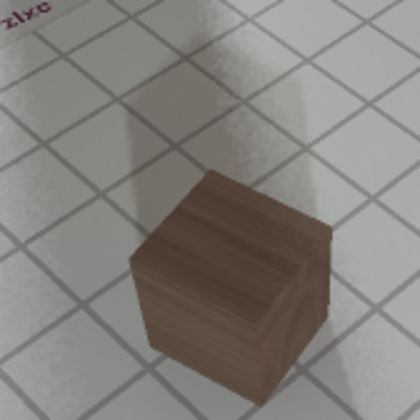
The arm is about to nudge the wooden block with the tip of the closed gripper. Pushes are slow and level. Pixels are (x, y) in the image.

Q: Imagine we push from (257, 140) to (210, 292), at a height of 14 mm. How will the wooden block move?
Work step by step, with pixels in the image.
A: In the image, it goes mostly down.
The center of mass is at (236, 289). Projected to the push's height, it's at (237, 301).
The push's line passes left of the center of mass.
Pushing down, left of the center of mass, turns it counterclockwise.
Answer: It slides, and turns counterclockwise by about 40° (seen from above).
